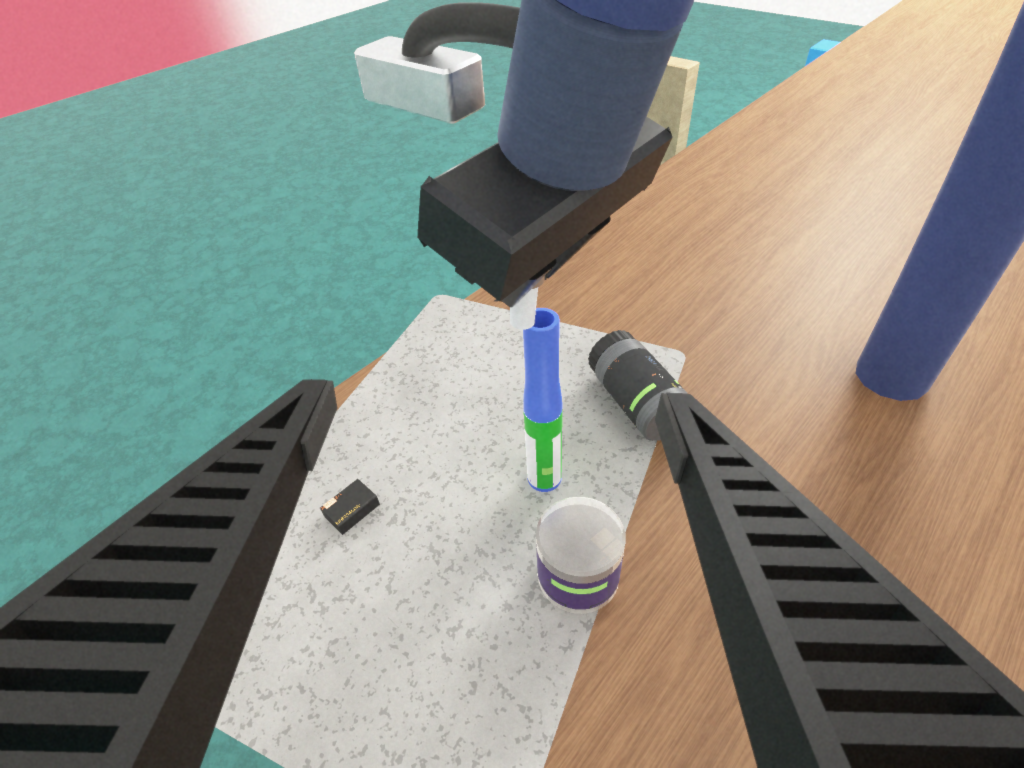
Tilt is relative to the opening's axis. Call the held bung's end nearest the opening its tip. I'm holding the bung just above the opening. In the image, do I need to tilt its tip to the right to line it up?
Yes
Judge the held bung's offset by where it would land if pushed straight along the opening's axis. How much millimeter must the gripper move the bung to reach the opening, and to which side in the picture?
10.6 mm to the right
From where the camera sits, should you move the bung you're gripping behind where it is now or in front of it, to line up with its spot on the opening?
Behind
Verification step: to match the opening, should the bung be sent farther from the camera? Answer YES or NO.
YES
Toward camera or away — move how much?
4.4 mm away from the camera.
